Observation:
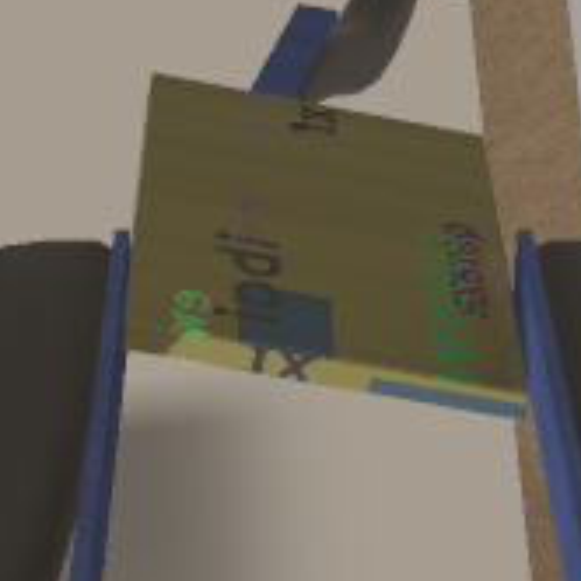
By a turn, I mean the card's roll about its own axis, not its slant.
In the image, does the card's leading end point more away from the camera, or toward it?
Away

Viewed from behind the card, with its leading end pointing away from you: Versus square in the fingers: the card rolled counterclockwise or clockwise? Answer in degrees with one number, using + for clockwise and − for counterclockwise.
+12

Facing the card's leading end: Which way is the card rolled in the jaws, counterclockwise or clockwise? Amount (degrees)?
12° counterclockwise
